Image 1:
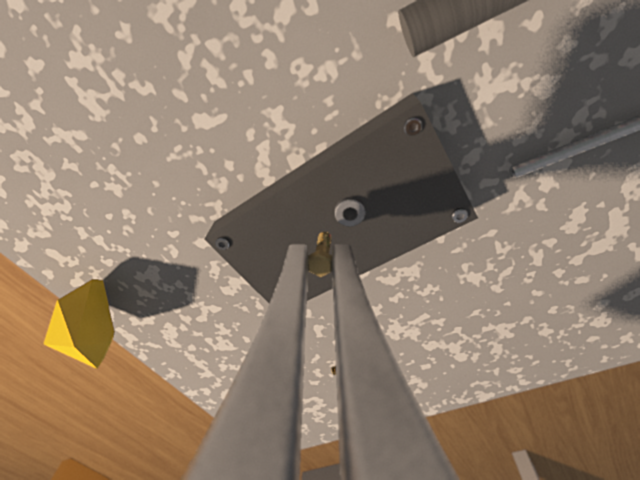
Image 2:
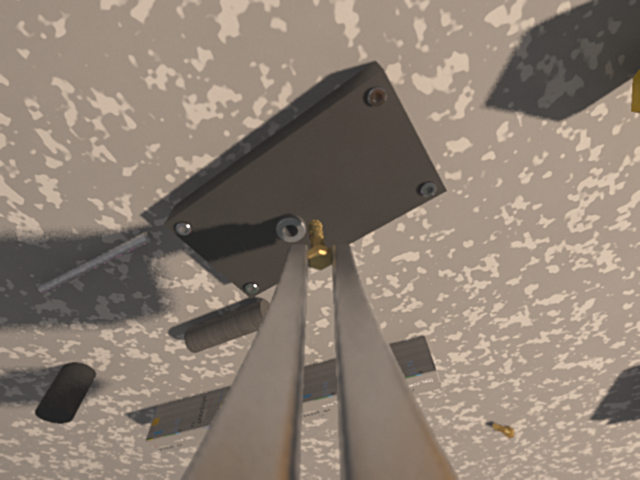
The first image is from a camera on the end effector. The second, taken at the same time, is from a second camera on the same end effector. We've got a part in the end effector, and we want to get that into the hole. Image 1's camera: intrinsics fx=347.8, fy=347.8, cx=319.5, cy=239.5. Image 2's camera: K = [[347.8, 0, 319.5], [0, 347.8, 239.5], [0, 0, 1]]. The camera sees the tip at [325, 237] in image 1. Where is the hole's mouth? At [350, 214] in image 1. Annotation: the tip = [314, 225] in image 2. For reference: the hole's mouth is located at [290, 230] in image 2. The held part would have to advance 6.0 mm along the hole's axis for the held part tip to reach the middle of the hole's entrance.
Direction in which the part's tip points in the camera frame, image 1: [0.11, -0.50, 0.86]
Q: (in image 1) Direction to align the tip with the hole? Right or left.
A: Right
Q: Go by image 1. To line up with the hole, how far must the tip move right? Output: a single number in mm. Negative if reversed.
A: 9
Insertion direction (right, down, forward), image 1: [0.04, -0.55, 0.84]
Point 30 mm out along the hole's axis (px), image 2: [288, 285]
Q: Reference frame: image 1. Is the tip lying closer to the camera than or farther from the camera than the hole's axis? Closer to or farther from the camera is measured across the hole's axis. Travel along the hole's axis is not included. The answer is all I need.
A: Farther
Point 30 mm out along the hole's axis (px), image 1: [353, 262]
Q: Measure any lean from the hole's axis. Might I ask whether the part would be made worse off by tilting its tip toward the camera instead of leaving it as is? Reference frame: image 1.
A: No
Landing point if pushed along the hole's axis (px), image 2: [314, 216]
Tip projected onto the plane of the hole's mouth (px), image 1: [325, 228]
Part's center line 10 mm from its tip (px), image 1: [322, 251]
